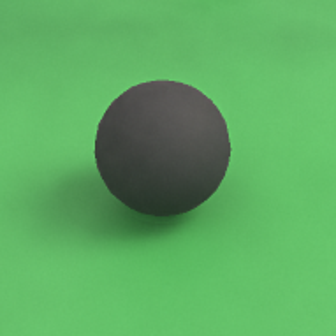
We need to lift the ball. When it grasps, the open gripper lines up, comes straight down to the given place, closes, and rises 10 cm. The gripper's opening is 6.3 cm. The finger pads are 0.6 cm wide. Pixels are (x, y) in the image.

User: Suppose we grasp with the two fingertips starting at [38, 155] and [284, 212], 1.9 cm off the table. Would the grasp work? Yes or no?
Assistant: No
